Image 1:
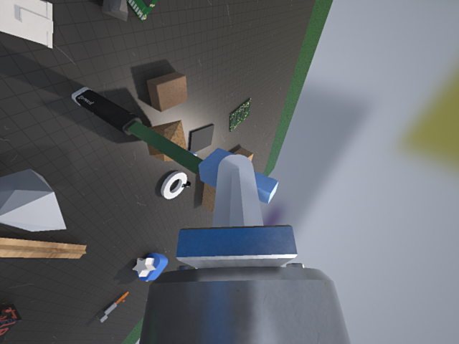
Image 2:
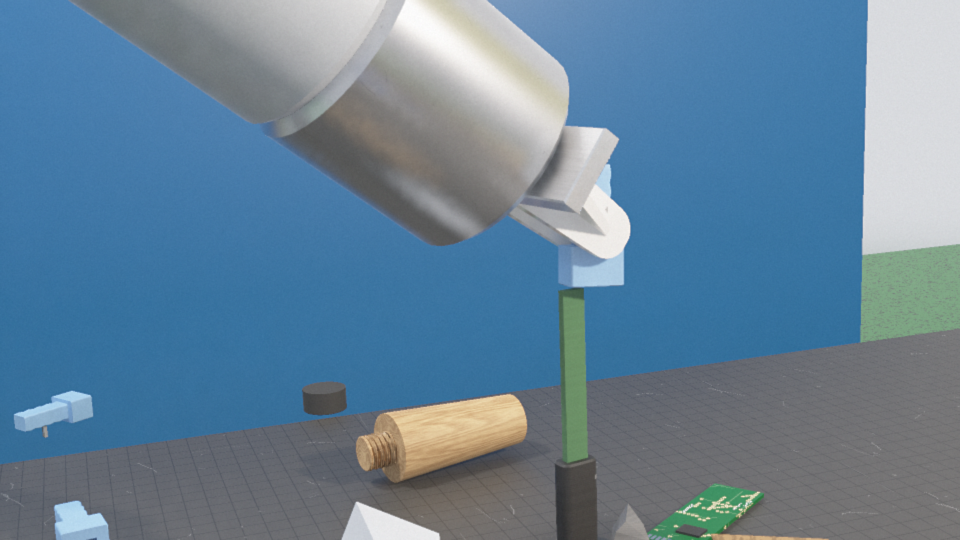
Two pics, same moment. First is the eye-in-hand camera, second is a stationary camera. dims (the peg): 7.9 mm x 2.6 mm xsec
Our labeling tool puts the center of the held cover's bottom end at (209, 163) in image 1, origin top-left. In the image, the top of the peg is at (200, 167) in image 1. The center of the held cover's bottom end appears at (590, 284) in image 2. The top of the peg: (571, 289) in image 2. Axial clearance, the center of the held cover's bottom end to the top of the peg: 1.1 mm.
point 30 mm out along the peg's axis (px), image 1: (249, 198)
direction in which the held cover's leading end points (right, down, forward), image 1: [-0.85, -0.38, 0.38]
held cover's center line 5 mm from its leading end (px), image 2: (590, 268)
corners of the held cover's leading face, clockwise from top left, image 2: (557, 283), (609, 281), (624, 285), (571, 287)
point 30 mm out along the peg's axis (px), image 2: (568, 191)
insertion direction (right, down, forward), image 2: [0.04, 0.98, 0.19]
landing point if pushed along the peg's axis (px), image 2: (590, 288)
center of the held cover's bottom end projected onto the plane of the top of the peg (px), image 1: (207, 162)

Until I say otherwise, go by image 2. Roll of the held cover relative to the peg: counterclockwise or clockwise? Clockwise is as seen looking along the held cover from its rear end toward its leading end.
clockwise

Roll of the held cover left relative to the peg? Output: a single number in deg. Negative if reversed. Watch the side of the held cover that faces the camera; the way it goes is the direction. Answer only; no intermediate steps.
15

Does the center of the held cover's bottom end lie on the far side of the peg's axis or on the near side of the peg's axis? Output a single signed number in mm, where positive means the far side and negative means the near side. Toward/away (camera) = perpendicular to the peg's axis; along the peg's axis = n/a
1.2

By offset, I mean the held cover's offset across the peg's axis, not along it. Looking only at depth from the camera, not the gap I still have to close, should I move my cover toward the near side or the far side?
Toward the near side.

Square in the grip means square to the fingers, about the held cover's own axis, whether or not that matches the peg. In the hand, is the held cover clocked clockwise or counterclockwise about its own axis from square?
clockwise

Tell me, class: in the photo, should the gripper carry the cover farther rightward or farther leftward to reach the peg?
It should carry it farther leftward.

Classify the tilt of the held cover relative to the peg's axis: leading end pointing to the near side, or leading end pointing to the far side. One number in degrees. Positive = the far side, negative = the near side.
-6
